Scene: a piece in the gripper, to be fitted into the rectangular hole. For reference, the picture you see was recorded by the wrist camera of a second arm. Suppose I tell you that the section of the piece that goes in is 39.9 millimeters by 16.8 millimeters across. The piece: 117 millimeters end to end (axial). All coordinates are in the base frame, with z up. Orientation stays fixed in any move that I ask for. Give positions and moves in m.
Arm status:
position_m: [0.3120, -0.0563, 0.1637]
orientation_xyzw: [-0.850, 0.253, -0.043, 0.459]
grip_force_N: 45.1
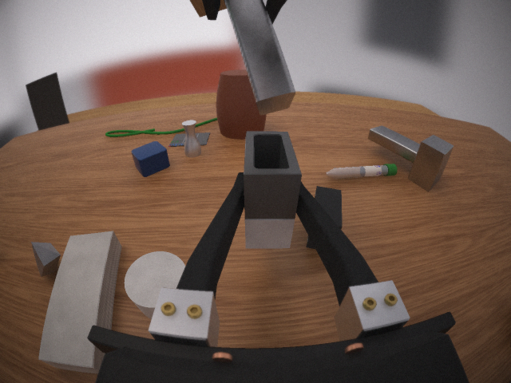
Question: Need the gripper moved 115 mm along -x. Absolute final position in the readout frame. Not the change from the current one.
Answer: [0.1970, -0.0563, 0.1637]
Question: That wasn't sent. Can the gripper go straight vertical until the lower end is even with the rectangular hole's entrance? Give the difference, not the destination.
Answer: [0.0000, 0.0000, -0.0268]
